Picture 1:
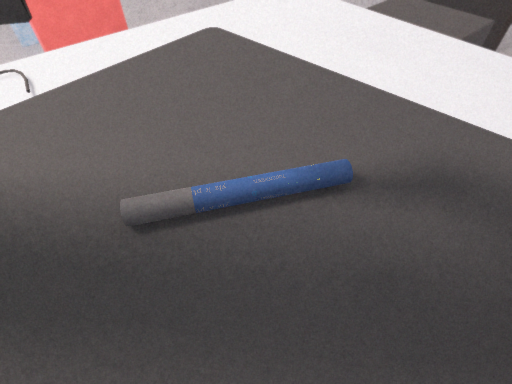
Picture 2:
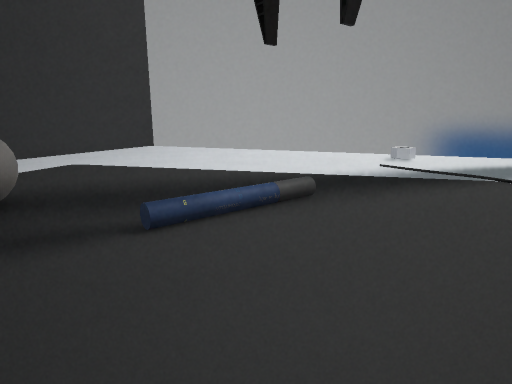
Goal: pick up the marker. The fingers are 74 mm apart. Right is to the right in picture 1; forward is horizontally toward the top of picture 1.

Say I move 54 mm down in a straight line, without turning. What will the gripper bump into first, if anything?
Nothing
